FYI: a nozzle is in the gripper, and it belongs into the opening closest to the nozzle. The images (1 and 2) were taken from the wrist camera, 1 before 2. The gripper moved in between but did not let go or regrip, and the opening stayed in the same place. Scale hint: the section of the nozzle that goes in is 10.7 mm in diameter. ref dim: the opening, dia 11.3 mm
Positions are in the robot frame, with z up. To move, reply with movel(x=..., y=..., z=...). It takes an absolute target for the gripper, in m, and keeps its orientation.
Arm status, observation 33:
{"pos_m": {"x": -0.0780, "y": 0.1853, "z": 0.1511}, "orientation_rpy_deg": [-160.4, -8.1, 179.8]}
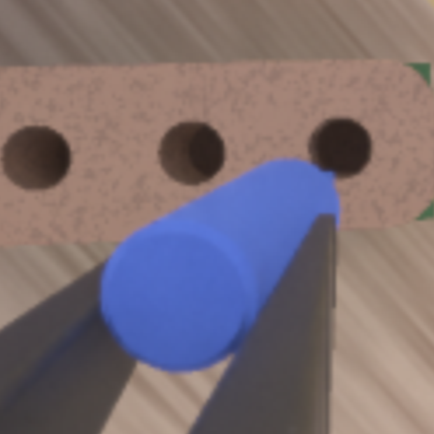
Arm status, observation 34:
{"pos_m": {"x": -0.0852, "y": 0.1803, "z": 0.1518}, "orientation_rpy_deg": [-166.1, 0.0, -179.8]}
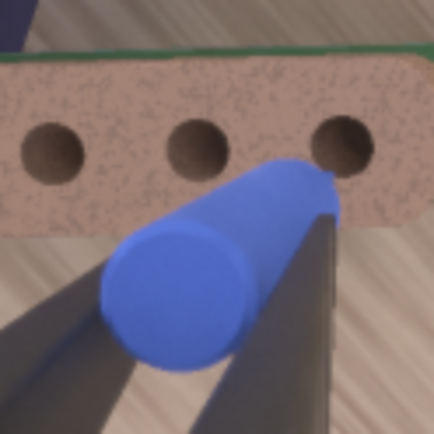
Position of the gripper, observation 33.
{"x": -0.0780, "y": 0.1853, "z": 0.1511}
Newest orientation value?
[-166.1, 0.0, -179.8]
